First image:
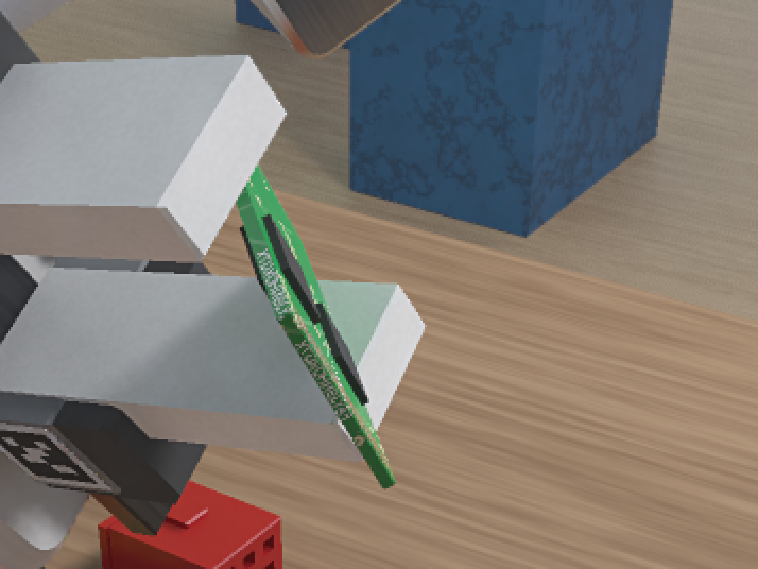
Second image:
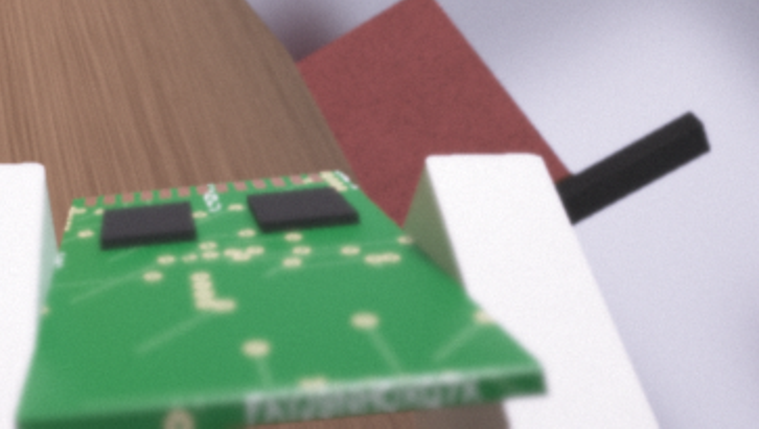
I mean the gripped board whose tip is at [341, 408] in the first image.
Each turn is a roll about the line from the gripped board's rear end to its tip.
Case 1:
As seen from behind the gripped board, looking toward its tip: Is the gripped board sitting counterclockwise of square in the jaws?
yes
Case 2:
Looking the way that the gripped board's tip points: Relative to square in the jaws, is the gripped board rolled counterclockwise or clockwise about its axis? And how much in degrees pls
counterclockwise, 5°
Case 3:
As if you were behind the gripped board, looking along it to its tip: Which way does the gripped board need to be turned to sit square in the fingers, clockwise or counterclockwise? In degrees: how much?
clockwise, 5°
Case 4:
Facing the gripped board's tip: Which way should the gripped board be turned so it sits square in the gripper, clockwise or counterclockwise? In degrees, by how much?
counterclockwise, 5°
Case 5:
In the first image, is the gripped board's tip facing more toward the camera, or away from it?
toward
